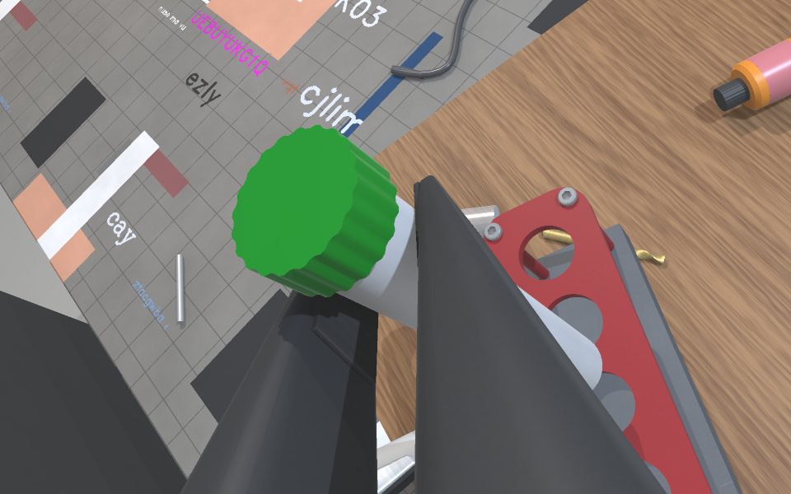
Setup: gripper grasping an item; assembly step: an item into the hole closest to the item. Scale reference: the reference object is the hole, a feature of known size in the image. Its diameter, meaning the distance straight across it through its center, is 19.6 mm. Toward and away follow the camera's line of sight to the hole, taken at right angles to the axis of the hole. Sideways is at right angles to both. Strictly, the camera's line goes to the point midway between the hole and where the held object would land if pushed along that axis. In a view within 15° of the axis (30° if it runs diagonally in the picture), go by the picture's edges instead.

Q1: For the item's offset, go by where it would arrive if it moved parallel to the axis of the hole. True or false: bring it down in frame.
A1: True

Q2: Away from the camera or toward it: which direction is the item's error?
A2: Away from the camera.

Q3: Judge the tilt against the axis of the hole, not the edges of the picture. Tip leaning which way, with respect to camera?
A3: Toward the camera.
